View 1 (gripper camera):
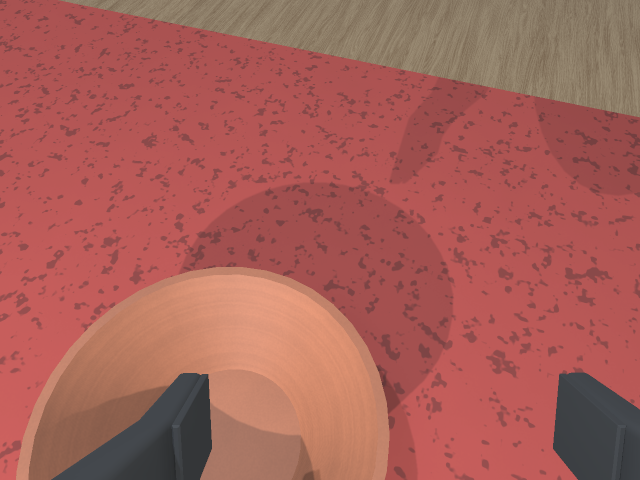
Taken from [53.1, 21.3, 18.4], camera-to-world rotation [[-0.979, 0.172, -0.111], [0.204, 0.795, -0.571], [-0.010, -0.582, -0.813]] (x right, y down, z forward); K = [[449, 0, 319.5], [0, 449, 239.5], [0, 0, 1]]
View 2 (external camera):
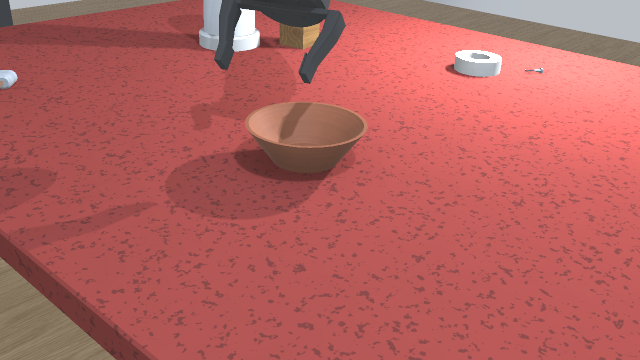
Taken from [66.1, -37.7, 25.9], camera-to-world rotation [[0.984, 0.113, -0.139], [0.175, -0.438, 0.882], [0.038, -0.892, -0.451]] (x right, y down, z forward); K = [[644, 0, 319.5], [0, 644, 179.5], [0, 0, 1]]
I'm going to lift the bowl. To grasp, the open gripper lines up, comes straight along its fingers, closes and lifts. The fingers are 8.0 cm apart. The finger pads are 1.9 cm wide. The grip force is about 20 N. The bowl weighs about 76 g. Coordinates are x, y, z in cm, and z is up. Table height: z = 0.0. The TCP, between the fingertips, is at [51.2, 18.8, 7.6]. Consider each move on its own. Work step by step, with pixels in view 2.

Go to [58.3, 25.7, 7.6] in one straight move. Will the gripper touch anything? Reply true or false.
Path of the gripper's tip: [261, 71] to [347, 57]
Height above the table: 7.6 cm to 7.6 cm
Nothing is in the way.
Answer: false

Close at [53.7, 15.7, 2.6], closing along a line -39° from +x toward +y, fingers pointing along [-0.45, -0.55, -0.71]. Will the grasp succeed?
Open fingertips: [254, 123] and [307, 150]
Their height above the table: 2.6 cm
Way in: a finger hits the bowl at [271, 106].
Answer: No
